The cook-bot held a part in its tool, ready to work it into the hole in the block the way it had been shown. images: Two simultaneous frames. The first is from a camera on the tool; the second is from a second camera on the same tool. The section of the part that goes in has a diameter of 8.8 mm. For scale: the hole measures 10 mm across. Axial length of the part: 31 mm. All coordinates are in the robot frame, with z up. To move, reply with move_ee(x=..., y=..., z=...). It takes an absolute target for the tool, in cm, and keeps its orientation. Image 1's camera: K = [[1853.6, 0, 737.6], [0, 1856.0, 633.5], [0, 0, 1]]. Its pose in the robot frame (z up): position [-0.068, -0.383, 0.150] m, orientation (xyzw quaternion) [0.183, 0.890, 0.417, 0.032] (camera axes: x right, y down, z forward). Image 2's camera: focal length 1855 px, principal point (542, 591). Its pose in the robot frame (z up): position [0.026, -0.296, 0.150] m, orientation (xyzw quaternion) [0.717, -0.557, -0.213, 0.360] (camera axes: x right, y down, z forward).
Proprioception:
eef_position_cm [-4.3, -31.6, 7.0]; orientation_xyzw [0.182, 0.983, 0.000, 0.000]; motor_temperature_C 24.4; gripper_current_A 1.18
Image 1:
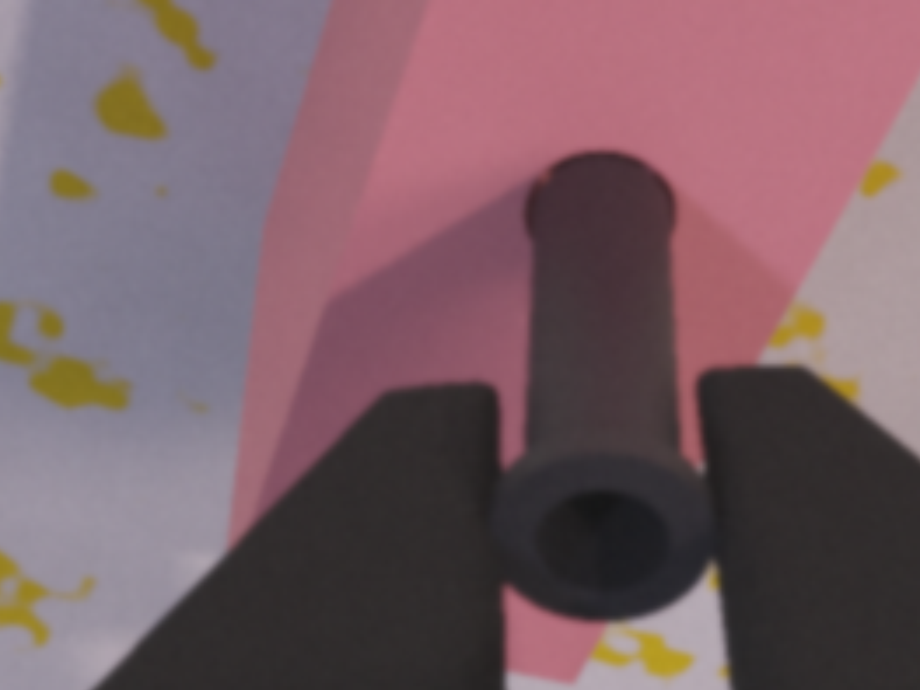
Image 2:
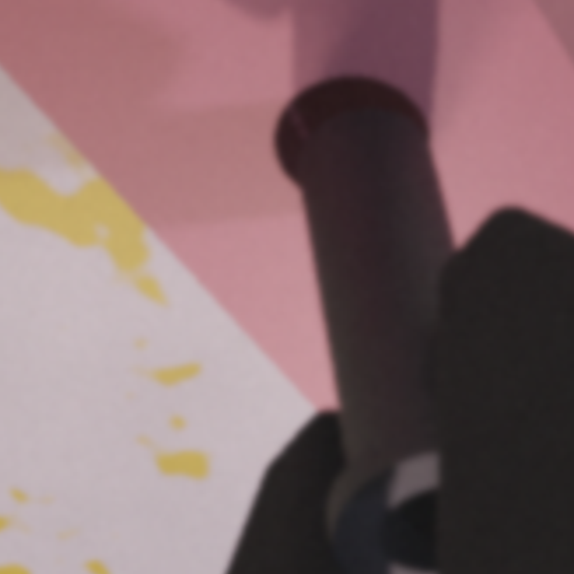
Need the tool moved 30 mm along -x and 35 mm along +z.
move_ee(x=-7.3, y=-31.6, z=10.5)

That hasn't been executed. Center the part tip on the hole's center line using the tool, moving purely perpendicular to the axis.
move_ee(x=-4.3, y=-31.5, z=7.0)
